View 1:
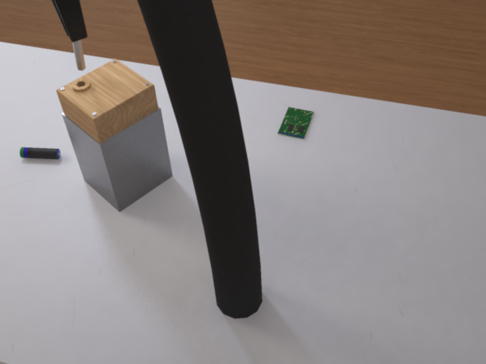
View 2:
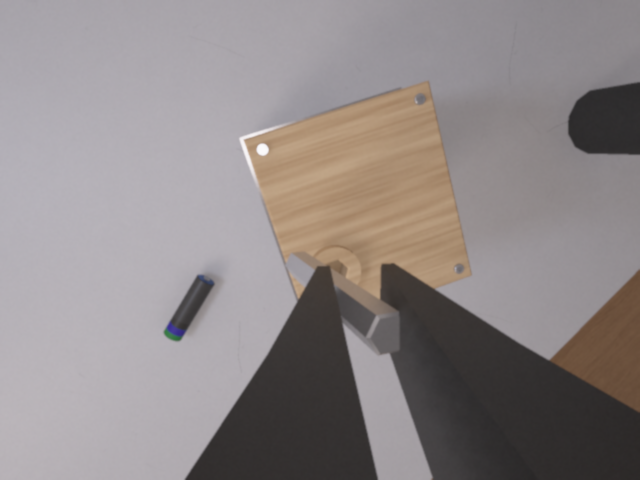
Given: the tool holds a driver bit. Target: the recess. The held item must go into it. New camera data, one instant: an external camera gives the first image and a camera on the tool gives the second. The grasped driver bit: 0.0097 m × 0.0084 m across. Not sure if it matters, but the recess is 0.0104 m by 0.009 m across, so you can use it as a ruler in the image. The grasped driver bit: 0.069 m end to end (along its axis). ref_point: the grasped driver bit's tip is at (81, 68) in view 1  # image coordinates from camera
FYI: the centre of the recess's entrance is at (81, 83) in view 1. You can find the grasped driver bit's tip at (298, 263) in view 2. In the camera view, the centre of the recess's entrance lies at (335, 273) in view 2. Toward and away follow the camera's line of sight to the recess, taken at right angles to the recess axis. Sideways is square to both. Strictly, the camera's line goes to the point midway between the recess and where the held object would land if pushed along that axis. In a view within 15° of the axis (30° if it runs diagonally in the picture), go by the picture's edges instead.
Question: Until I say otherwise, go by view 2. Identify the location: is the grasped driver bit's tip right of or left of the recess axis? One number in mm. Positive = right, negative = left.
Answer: -10.7
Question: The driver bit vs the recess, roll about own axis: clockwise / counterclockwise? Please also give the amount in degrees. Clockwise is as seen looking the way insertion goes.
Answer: clockwise, 15 deg
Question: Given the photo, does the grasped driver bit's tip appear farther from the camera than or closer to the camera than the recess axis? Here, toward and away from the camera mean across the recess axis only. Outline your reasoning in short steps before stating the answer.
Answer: View 2: tip at (298, 263), recess at (335, 273)
View 1: tip at (81, 68), recess at (81, 83)
Let g be the gap along the axis, d the offset away from view 2's camera, and s the offset to the right in view 2
s ≈ -10.7 mm
In view 2 it looks -10.1 mm out along the axis: 0.35 g + 0.93 d + 0.09 s = -10.1
In view 1 it looks 16.1 mm out along the axis: 0.81 g - 0.32 d - 0.49 s = 16.1
Solving: g = 8.3 mm, d = -12.9 mm
Answer: closer
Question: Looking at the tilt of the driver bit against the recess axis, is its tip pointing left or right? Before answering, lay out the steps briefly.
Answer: Tip at (298, 263)
50 mm back along its center line: (352, 306)
If it were straight, that would be at (319, 320)
The difference has a component of 36.5 px right
At about 4.2 px/mm, that's 36.5 / 4.2 = 8.7 mm
Its tail end leans asin(8.7 / 50) = 10° that way, so its tip points left
Answer: left
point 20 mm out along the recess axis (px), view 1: (76, 68)
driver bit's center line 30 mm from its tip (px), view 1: (77, 47)
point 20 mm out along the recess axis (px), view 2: (346, 290)
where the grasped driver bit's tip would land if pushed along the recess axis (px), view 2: (295, 257)
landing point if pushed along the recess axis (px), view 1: (83, 74)
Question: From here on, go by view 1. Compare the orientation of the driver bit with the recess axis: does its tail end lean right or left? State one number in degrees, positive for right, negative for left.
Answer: 4
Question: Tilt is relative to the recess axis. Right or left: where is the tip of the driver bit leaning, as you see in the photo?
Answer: left
